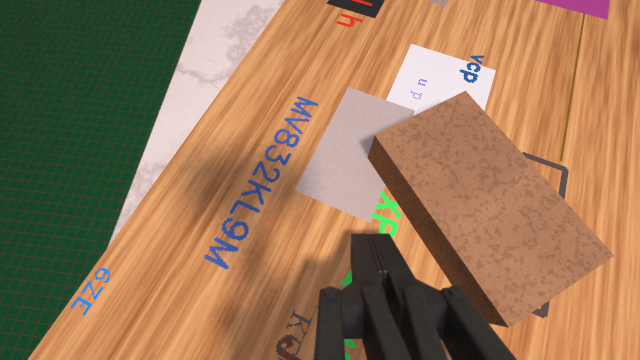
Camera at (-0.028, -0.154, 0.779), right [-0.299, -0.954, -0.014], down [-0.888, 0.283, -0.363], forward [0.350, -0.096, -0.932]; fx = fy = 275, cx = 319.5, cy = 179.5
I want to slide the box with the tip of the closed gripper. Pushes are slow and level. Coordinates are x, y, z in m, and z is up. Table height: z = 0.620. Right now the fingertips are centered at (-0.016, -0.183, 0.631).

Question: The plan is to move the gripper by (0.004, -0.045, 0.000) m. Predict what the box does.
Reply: It slides along with almost no turn.

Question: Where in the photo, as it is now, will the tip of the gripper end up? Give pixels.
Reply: (442, 213)

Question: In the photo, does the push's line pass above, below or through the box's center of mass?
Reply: Through it
